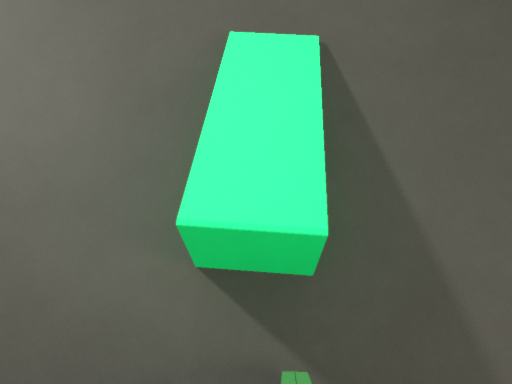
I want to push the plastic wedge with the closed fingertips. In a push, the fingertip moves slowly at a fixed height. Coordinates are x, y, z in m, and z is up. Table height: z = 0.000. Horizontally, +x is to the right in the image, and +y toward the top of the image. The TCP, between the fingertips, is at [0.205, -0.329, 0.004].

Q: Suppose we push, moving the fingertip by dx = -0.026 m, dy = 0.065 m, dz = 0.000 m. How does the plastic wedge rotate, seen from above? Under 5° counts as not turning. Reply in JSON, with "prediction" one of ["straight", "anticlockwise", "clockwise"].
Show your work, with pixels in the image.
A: The push goes from [294, 379] to [219, 198].
In the image, it goes mostly up.
The center of mass is at [262, 154]. Projected to the push's height, it's at [262, 166].
The push's line passes left of the center of mass.
Pushing up, left of the center of mass, turns it clockwise.
Answer: {"prediction": "clockwise"}
